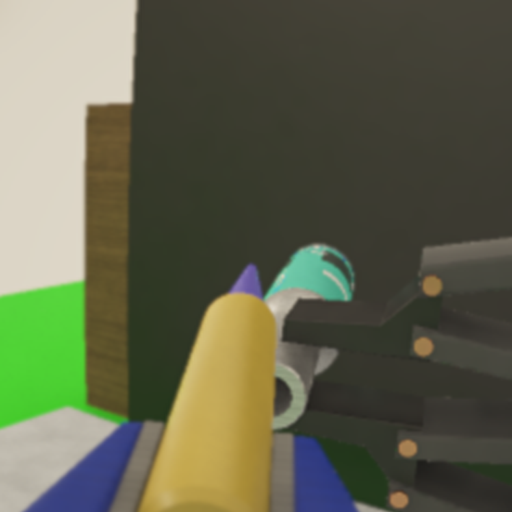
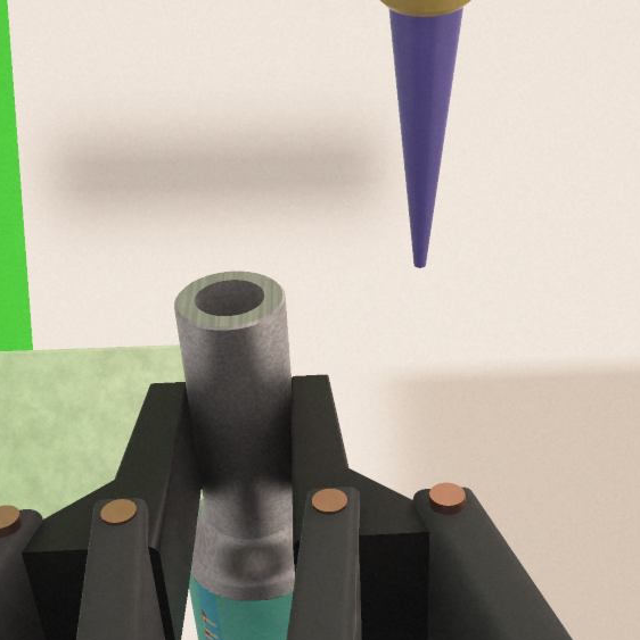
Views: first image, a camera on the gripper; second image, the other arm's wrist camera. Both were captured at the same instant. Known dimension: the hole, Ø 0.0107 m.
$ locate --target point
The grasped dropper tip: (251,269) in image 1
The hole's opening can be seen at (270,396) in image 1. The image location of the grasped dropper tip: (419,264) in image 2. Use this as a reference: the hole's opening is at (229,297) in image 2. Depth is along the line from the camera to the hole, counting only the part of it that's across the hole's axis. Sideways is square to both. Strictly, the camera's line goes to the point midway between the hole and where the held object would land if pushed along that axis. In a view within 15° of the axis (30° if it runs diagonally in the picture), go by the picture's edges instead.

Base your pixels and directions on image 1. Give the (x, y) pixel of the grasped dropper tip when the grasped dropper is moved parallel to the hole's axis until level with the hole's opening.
(251,268)
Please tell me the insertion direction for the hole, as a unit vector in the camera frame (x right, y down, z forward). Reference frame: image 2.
[0.05, 0.83, 0.56]
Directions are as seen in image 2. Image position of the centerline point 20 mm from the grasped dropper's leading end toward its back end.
(422,152)
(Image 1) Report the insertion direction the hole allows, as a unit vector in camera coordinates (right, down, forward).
[0.13, -0.27, 0.95]
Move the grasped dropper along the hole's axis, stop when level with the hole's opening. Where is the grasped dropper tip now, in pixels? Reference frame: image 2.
(419,265)
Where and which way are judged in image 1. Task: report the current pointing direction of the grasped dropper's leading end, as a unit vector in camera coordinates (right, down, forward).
[0.00, -0.30, 0.95]
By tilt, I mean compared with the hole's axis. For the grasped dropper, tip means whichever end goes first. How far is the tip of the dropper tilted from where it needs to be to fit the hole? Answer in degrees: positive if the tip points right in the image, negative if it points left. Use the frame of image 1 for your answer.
-7.3°
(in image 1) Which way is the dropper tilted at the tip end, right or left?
Left
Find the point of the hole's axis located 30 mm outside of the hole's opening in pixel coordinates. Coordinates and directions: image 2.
(208,106)
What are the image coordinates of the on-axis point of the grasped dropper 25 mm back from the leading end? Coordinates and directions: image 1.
(245,299)
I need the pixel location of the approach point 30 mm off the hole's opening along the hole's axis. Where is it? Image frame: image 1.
(247,451)
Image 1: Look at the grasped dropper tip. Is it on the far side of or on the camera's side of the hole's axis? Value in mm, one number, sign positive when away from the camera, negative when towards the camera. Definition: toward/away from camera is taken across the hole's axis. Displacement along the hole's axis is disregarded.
-24.6
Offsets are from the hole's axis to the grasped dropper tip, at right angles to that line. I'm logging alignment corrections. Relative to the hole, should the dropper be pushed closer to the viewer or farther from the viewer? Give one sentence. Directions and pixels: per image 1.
It should be pushed farther from the viewer.
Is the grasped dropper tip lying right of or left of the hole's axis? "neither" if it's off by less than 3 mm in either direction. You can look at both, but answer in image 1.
left
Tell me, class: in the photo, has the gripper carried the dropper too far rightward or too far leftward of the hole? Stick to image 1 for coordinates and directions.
It has carried it too far leftward.
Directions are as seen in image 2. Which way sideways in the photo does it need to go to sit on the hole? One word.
left
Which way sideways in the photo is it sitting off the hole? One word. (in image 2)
right
